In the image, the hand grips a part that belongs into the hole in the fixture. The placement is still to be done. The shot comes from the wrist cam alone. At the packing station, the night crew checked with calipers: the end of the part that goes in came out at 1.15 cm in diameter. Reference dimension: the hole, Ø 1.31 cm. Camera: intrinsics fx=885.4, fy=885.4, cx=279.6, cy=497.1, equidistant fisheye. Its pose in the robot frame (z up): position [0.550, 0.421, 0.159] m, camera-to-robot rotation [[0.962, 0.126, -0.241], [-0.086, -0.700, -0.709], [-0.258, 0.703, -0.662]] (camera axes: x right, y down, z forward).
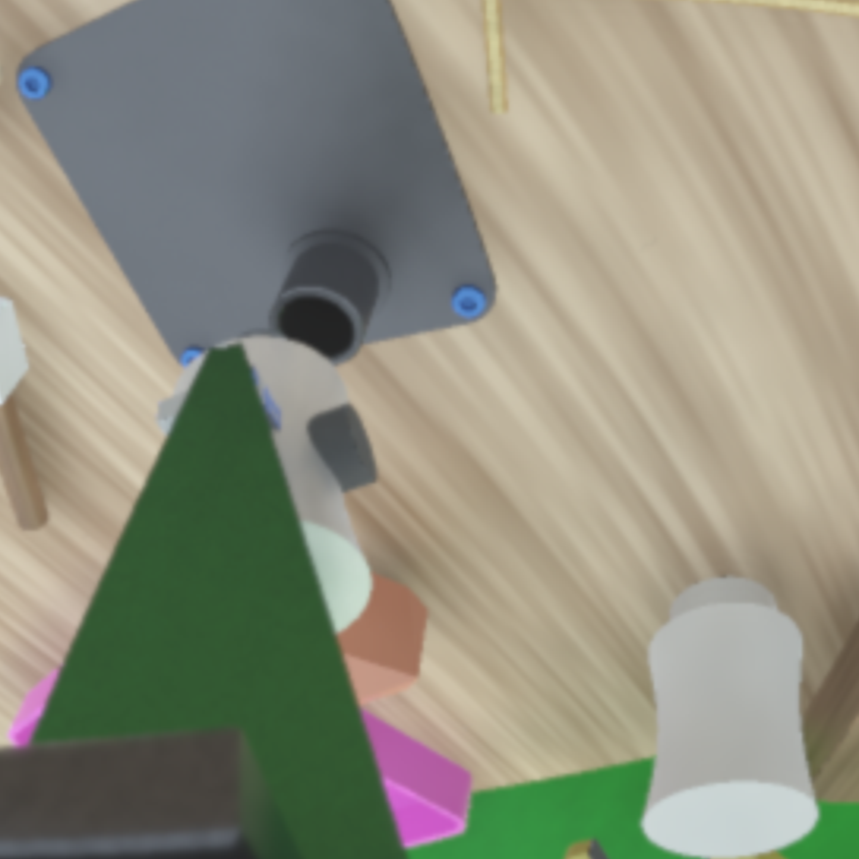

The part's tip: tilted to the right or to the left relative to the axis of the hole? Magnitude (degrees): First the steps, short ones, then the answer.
Tip at (259, 355)
10 mm back along its center line: (259, 391)
If it were straight, that would be at (242, 391)
The difference has a component of 16.1 px to the right
At about 6.19 px/mm, that's 16.1 / 6.19 = 2.6 mm
Its back end leans asin(2.6 / 10) = 15° that way, so its tip points to the left
Answer: 15° left

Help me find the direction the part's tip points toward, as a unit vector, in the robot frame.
[-0.28, 0.00, -0.96]

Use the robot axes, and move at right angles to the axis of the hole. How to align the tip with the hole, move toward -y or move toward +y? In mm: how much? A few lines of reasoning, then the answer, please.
Move to the right ≈ 7.0 mm, along [0.92, -0.40, 0.00]
Move further from the camera ≈ -4.9 mm, along [-0.40, -0.92, 0.00]
y: 7.0 × -0.4 + -4.9 × -0.92 = 1.7 mm
Answer: 1.7 mm +y

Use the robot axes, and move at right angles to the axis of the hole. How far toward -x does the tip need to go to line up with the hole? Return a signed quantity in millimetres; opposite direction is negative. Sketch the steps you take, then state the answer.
Move to the right ≈ 7.0 mm, along [0.92, -0.40, 0.00]
Move further from the camera ≈ -4.9 mm, along [-0.40, -0.92, 0.00]
x: 7.0 × 0.92 + -4.9 × -0.4 = 8.4 mm
Answer: -8.4

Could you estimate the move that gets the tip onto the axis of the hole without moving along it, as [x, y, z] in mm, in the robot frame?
[8.4, 1.7, 0.0]

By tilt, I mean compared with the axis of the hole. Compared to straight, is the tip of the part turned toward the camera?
No

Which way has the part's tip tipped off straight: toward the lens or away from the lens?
Away from the lens, by 7°.

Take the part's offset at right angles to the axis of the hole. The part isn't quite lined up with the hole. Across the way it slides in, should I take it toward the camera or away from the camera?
toward

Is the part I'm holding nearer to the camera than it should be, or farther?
It's farther than it should be.

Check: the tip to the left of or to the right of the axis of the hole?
left

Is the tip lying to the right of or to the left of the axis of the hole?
left

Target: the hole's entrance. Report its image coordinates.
(315, 329)

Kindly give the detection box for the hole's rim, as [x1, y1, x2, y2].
[278, 297, 352, 359]

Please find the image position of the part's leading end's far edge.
(250, 379)

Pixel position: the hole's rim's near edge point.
(328, 301)

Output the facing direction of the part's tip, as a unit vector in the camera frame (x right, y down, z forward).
[-0.02, -0.71, 0.70]

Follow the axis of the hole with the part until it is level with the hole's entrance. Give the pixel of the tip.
(269, 333)

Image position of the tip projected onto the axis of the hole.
(306, 351)
